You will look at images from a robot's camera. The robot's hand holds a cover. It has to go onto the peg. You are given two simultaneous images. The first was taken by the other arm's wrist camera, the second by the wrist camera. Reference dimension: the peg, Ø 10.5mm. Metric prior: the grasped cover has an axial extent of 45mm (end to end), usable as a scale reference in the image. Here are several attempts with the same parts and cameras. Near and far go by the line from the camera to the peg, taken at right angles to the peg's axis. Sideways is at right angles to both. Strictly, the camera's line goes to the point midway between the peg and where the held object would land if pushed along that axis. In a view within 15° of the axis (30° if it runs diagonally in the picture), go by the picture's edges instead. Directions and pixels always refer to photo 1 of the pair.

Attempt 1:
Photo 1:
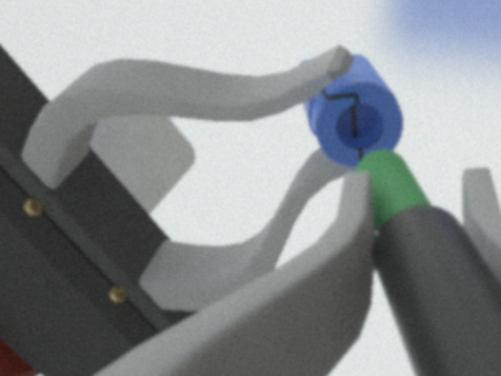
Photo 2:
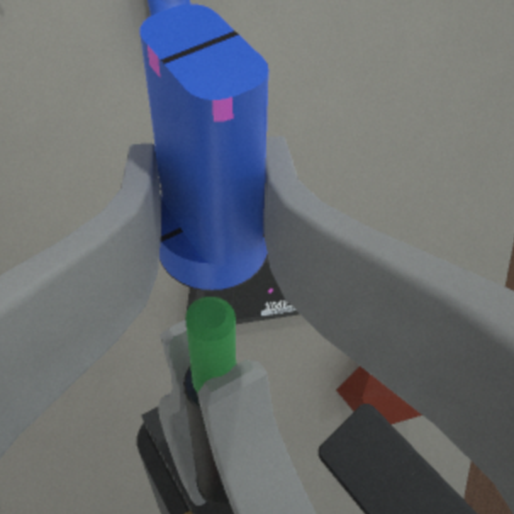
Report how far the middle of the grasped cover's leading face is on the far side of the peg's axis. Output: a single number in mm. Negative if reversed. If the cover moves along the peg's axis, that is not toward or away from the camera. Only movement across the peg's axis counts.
-1

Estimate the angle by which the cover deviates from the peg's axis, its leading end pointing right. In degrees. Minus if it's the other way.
0.0

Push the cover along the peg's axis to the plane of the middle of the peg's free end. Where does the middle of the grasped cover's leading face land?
(379, 164)

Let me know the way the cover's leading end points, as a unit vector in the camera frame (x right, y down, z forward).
[0.19, 0.38, -0.90]

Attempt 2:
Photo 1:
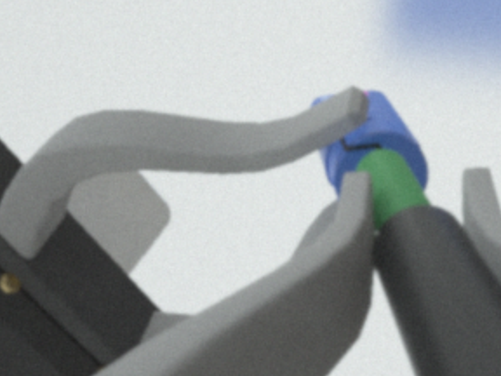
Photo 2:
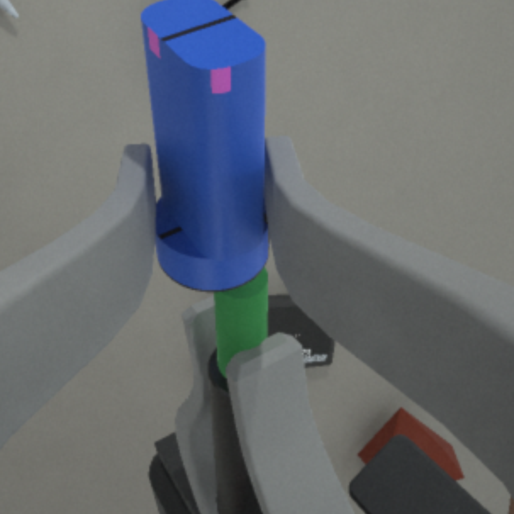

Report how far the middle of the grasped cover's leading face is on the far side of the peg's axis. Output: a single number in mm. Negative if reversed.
5

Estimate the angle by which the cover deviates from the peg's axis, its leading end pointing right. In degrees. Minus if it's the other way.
0.0

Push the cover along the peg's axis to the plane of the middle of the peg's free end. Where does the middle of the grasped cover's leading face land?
(388, 192)

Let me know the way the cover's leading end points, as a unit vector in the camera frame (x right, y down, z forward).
[0.19, 0.38, -0.90]

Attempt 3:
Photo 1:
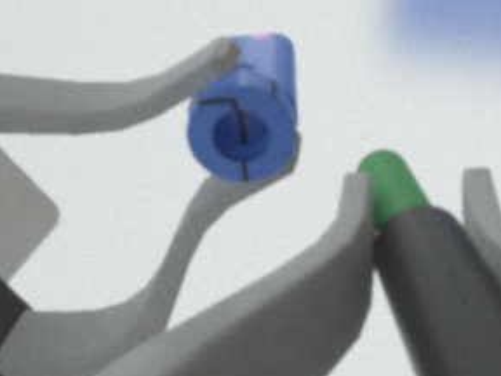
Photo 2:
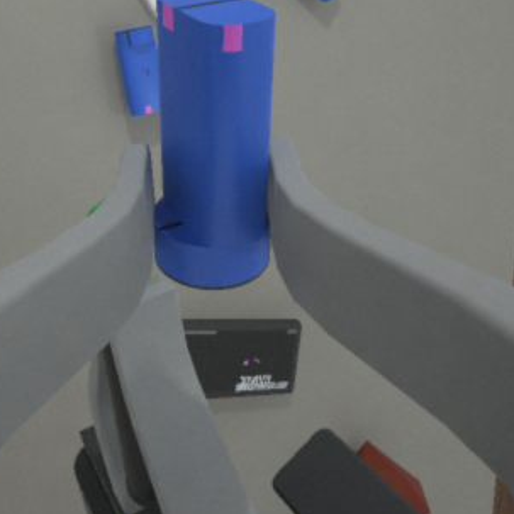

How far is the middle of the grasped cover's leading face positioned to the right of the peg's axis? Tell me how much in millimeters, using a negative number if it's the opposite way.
-24

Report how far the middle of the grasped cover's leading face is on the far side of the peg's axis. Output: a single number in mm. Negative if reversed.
-13

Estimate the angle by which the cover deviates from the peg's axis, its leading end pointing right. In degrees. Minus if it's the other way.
-5.3

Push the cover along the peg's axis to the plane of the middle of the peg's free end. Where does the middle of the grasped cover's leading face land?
(241, 142)

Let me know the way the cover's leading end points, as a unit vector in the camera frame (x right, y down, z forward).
[0.12, 0.48, -0.87]

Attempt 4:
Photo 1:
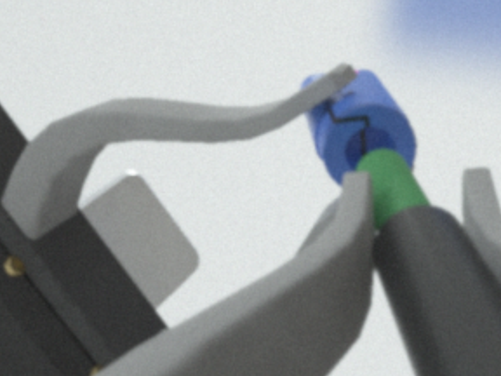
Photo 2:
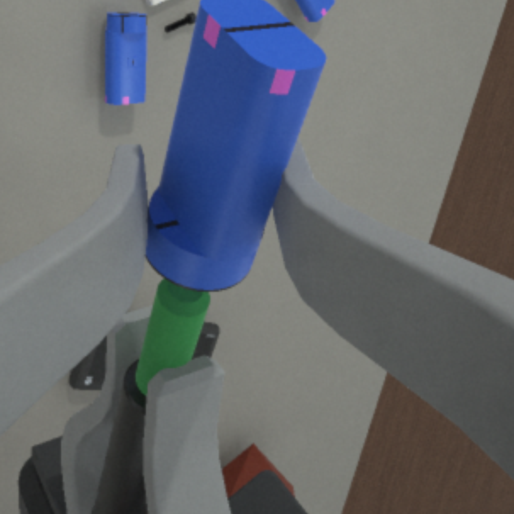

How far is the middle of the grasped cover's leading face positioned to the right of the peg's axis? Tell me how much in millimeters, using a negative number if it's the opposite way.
0

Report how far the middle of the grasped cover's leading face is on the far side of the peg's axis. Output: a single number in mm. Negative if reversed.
0

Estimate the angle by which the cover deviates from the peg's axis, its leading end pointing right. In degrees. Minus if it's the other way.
0.1

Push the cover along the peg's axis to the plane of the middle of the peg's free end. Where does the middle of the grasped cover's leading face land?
(380, 170)

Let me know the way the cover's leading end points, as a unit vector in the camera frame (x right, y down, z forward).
[0.19, 0.38, -0.90]
